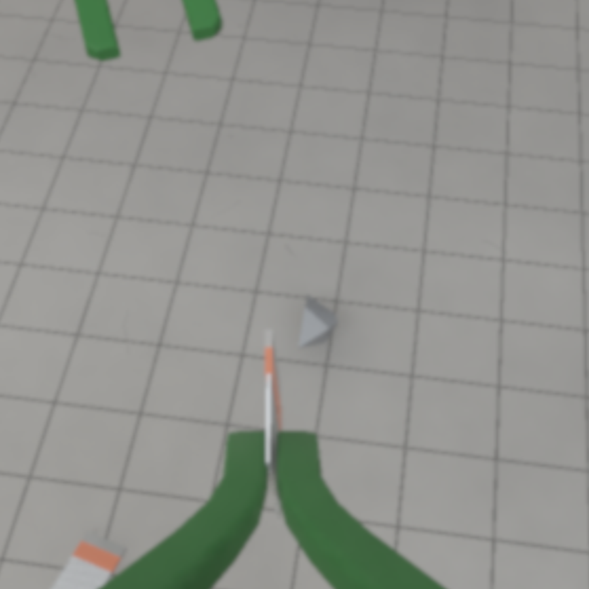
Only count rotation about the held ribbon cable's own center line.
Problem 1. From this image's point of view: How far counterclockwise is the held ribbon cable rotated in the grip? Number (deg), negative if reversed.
6

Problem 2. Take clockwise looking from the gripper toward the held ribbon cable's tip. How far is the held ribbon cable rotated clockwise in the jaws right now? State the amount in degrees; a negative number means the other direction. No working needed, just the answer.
-6

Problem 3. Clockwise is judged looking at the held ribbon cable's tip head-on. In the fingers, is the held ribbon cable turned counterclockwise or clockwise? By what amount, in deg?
6° clockwise
